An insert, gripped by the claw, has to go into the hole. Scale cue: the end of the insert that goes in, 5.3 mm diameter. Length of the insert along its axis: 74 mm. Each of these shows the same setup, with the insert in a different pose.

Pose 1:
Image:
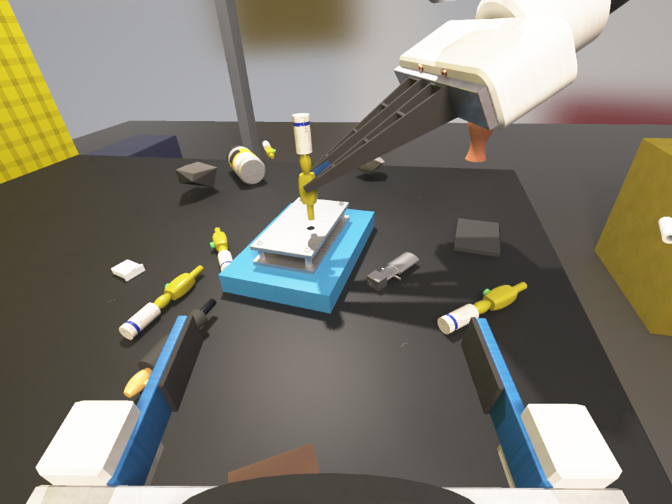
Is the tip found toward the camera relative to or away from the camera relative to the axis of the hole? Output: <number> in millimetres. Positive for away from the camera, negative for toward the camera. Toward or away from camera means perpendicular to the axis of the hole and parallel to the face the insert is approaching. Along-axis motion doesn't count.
-5
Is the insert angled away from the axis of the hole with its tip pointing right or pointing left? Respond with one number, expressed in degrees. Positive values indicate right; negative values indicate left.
0.3
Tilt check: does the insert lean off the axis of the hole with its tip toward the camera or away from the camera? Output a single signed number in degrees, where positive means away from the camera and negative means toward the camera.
-2.7
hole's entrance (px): (310, 228)

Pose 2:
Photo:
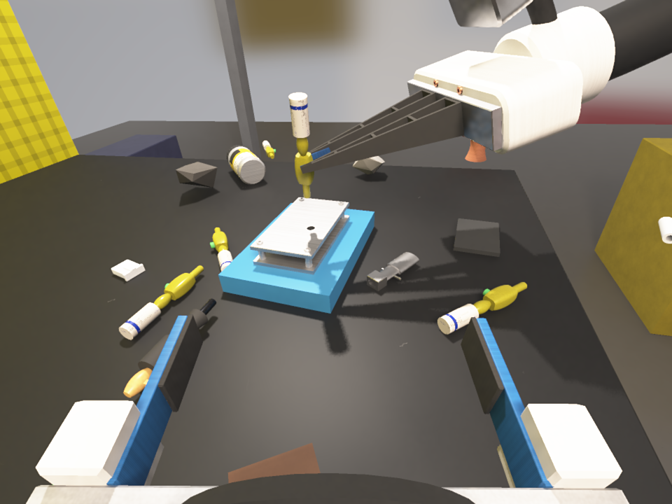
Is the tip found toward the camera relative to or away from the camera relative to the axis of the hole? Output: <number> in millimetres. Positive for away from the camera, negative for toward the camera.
5
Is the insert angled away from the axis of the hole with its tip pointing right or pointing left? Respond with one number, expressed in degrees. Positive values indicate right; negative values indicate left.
-0.5
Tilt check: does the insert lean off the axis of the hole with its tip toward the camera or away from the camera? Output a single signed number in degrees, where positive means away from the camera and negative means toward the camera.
12.8
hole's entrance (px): (310, 228)

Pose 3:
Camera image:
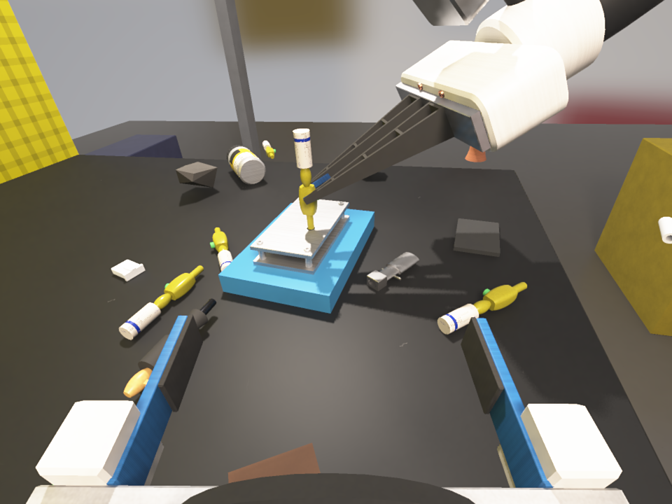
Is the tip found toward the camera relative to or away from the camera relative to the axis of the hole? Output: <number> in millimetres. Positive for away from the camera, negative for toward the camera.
0
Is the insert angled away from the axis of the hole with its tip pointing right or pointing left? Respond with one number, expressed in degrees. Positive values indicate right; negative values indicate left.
0.0
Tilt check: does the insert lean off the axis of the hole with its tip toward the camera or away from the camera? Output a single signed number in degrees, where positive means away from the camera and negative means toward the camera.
0.2
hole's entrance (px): (310, 228)

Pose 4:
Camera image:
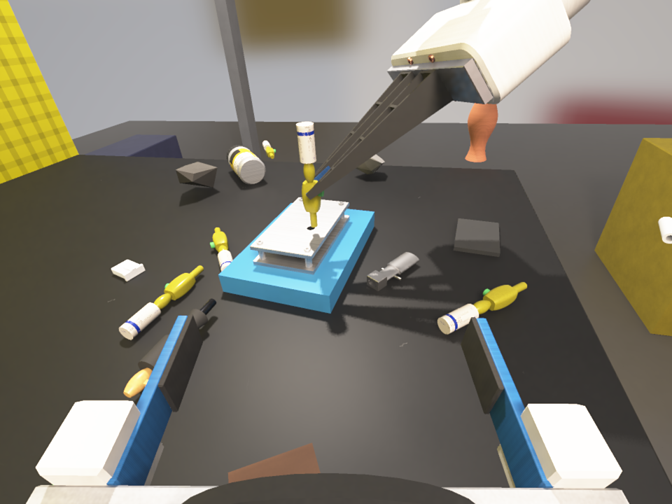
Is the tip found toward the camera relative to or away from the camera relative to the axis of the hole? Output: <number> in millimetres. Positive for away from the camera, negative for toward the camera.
-8
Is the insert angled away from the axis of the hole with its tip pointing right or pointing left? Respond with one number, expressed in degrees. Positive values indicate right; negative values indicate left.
-0.1
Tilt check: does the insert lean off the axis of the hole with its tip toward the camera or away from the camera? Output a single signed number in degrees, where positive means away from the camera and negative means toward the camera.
0.3
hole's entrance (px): (310, 228)

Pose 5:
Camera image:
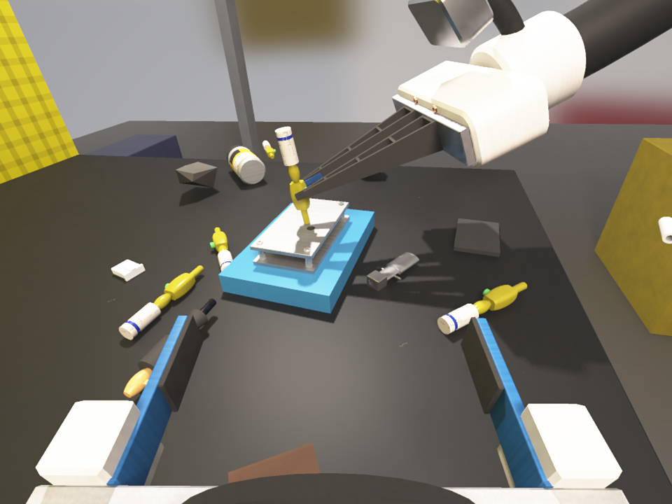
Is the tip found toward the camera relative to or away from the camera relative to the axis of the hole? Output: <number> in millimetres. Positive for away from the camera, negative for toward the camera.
9
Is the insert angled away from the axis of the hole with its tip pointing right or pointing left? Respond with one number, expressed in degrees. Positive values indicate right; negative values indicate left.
7.4
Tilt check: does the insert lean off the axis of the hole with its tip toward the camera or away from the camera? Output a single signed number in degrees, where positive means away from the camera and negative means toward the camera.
0.6
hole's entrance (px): (310, 228)

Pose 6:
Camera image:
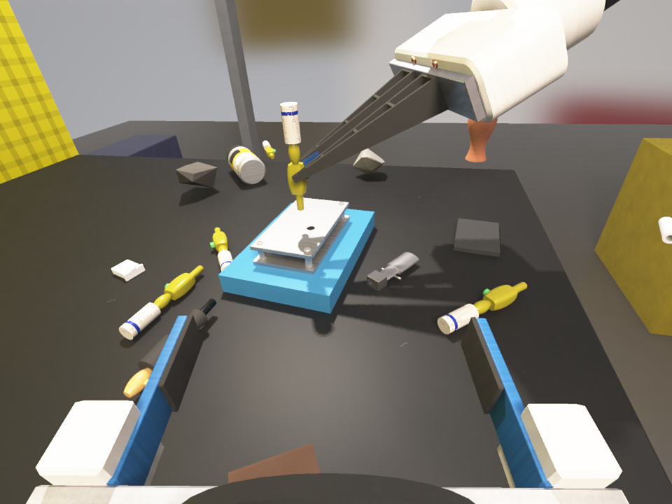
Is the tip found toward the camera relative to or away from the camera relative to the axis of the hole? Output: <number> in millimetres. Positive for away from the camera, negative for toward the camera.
0
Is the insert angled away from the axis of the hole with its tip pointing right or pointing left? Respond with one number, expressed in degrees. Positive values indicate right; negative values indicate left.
0.0
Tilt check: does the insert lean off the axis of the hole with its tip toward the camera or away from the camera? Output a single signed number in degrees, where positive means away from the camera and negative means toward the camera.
0.0
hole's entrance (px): (310, 228)

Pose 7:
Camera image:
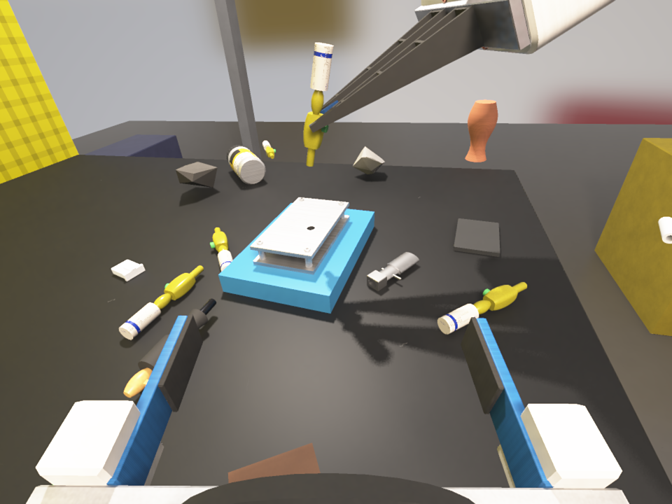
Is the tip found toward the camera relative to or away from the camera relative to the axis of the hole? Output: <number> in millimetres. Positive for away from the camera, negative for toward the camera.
1
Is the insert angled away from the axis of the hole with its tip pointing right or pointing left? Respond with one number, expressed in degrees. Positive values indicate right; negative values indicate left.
-11.6
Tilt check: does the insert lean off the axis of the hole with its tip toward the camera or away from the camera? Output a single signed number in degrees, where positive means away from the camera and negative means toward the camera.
3.1
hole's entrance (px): (310, 228)

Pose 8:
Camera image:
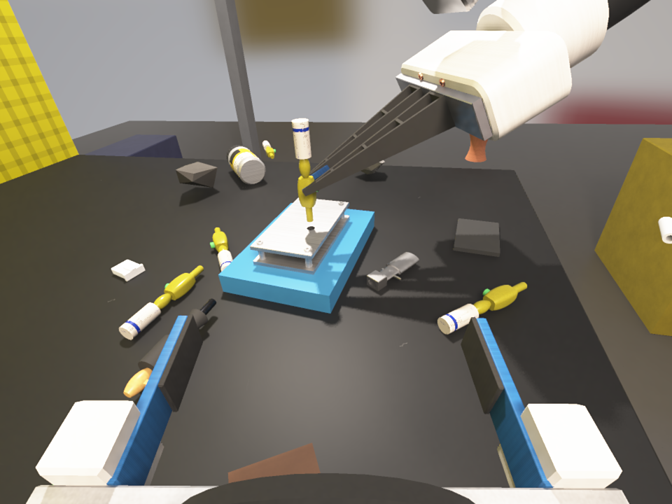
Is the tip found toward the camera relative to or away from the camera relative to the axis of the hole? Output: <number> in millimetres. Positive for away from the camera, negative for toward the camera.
0
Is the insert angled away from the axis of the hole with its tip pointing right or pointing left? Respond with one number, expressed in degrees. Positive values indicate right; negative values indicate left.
0.0
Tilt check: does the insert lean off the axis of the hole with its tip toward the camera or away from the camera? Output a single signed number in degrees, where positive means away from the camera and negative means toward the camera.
0.0
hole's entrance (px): (310, 228)
